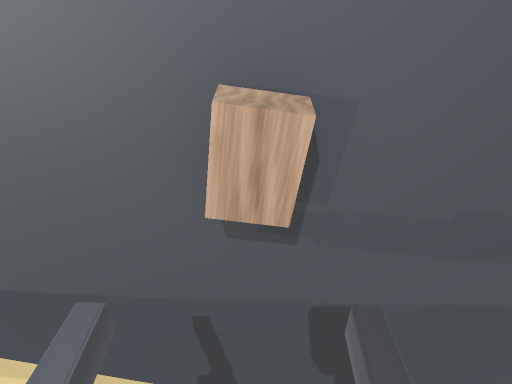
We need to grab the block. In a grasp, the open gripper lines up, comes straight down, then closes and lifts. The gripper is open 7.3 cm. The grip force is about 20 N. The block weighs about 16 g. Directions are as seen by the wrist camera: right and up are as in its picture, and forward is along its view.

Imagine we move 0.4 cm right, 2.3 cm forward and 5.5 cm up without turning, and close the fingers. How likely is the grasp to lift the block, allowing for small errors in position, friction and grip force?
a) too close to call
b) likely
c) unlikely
b

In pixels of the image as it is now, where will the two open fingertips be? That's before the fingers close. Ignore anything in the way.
[148, 149] and [342, 151]

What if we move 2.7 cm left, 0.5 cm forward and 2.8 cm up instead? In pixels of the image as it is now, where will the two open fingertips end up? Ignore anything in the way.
[33, 223] and [257, 226]

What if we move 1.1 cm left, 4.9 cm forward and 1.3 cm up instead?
[132, 249] and [293, 251]

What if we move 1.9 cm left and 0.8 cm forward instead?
[64, 307] and [283, 311]

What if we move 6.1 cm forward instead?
[164, 270] and [313, 272]
